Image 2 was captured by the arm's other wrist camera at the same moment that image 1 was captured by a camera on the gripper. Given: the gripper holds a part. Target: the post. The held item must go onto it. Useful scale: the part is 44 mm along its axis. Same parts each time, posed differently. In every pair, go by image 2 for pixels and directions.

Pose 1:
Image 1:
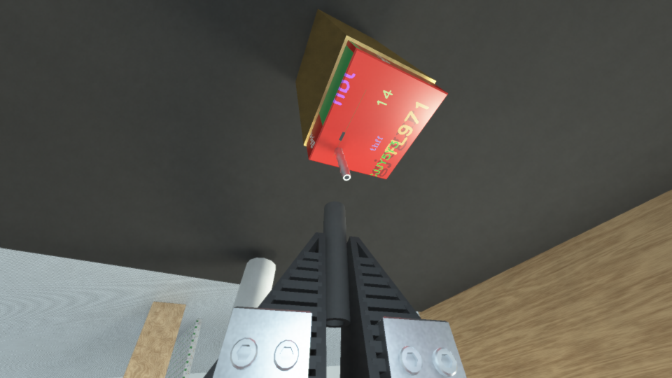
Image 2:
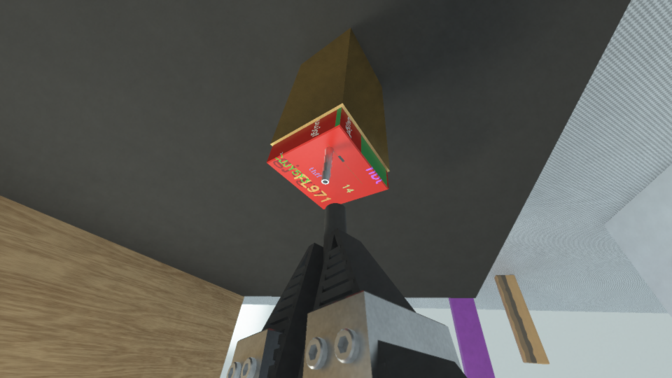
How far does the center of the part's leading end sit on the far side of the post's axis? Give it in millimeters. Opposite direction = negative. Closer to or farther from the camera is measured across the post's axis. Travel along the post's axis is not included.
-7.9

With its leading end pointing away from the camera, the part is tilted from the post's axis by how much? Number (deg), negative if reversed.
8.8

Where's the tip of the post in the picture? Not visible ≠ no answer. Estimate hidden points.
x=325, y=181

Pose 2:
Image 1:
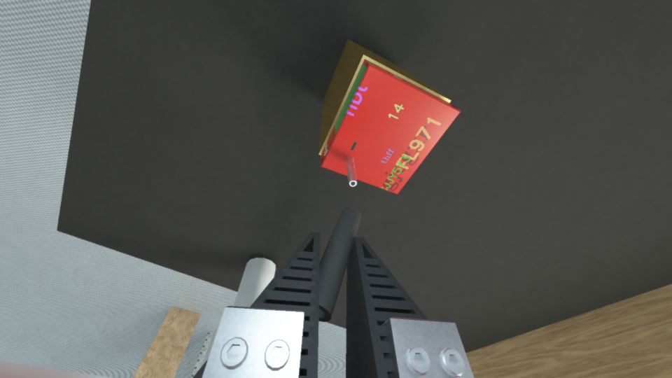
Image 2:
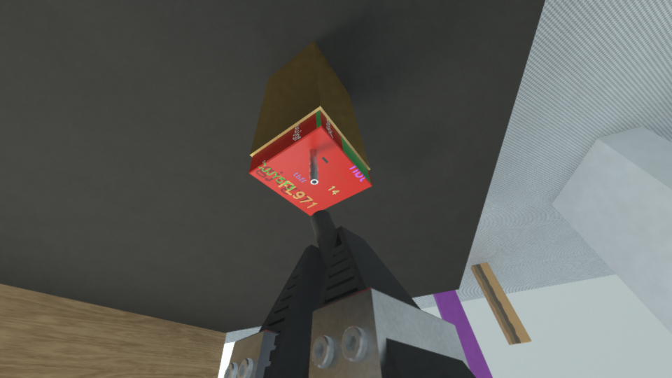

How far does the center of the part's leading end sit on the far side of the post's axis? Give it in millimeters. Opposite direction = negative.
-2.2

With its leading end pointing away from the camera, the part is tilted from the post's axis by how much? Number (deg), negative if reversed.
13.9

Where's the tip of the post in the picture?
x=314, y=181

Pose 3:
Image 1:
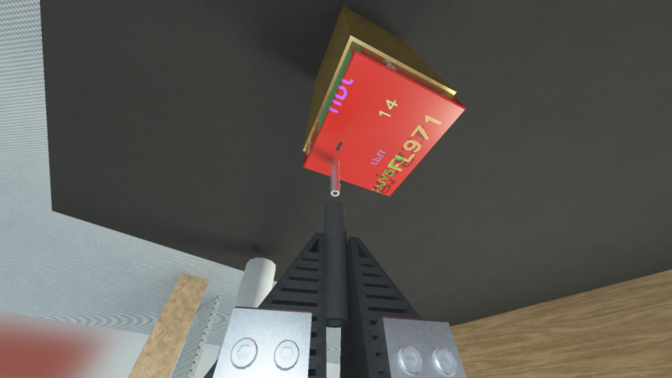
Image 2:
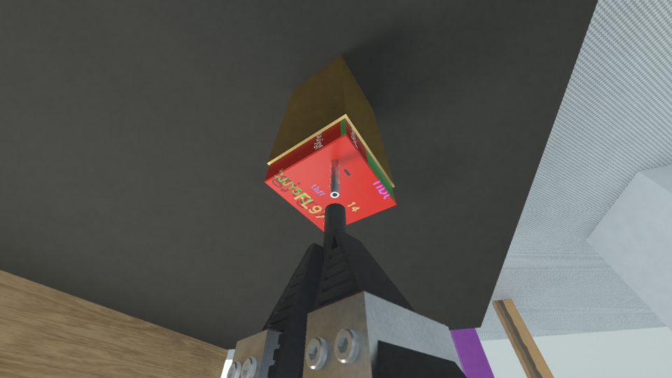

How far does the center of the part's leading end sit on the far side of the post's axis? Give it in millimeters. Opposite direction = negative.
0.0

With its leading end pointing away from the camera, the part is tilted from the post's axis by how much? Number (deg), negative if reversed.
0.3

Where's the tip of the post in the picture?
x=334, y=194

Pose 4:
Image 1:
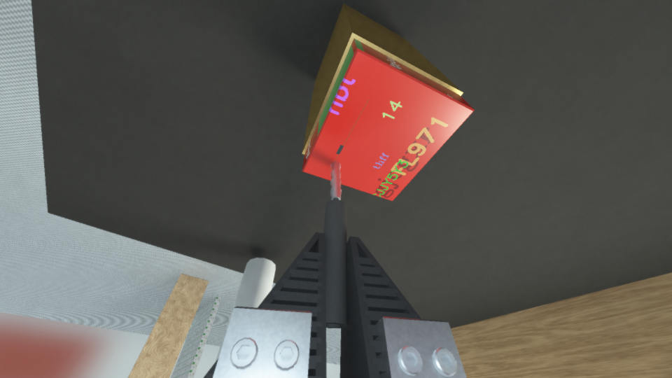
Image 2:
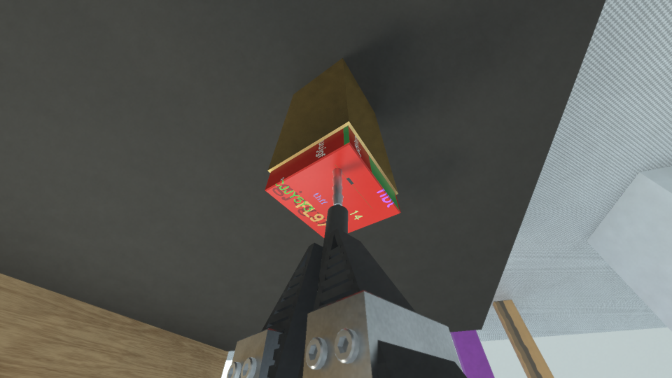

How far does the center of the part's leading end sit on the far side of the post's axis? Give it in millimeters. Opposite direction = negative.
0.0

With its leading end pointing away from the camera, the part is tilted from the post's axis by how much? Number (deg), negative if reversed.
4.7

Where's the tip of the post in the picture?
x=337, y=206

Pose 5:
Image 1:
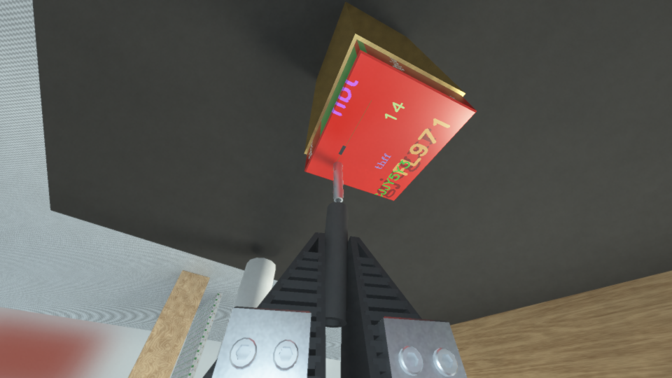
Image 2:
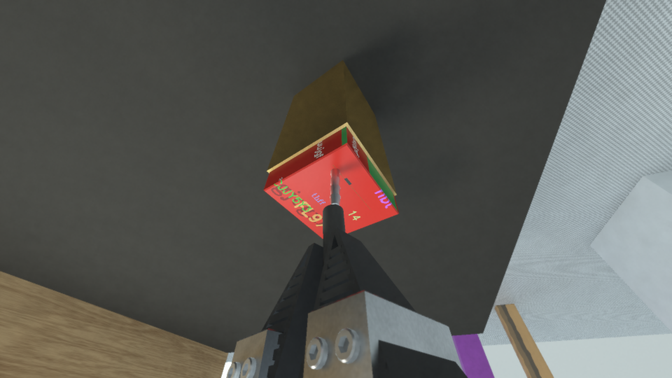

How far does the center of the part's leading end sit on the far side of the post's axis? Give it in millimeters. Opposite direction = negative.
-0.9

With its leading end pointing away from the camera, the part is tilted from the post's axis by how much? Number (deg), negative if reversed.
1.7

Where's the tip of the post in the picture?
x=335, y=206

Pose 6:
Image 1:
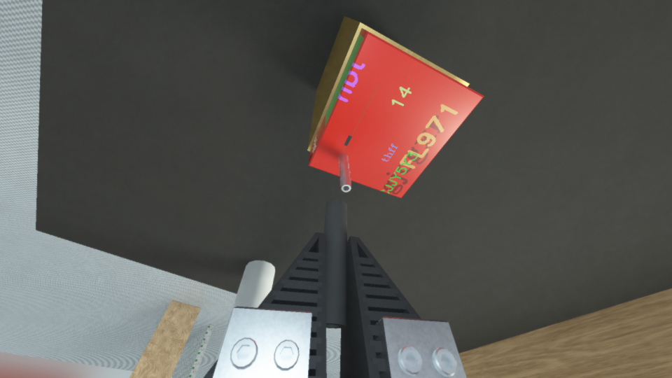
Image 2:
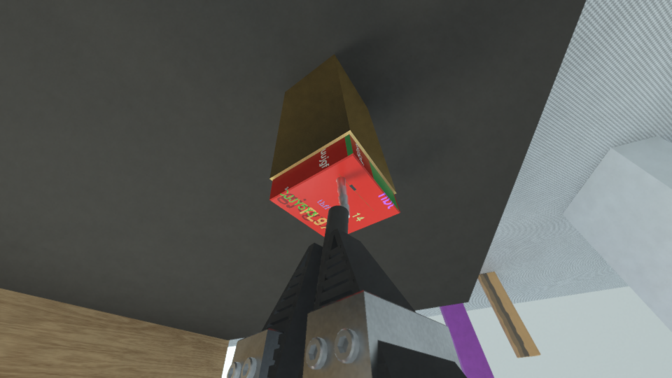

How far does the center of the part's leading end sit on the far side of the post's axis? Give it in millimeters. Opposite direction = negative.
-7.3

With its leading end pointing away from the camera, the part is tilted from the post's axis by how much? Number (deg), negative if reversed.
10.3

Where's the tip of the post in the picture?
x=345, y=216
